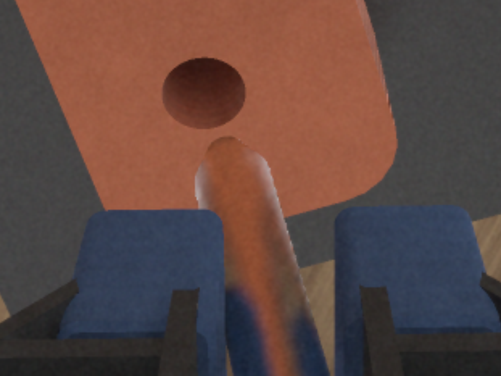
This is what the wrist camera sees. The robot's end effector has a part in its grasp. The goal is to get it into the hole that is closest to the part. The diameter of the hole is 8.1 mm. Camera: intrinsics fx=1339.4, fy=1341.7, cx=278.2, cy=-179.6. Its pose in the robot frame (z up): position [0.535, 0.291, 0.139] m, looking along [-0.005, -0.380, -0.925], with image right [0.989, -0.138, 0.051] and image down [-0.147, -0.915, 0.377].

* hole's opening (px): [203, 93]
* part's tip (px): [225, 152]
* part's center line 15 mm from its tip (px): [254, 268]
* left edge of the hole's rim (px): [161, 94]
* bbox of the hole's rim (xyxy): [161, 57, 245, 129]
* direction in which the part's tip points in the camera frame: [-0.18, -0.37, 0.91]

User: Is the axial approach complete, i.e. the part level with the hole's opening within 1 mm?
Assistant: no
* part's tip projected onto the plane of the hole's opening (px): [223, 79]

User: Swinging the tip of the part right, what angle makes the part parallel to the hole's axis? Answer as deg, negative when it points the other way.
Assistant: 8

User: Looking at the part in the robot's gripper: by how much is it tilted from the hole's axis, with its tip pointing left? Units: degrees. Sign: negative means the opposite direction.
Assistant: 8

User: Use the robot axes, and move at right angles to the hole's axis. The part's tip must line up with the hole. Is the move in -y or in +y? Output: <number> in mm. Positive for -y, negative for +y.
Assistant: 1.2

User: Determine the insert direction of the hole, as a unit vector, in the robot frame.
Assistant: [0.00, 0.00, -1.00]

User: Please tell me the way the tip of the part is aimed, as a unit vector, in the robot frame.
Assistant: [-0.13, 0.02, -0.99]

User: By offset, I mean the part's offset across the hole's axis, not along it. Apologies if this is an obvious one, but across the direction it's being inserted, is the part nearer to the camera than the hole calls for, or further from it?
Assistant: nearer

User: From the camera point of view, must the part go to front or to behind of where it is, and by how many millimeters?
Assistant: To behind, 1.5 mm

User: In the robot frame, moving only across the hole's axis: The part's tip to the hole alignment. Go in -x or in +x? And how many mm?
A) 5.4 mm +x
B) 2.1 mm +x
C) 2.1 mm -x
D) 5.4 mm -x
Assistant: C
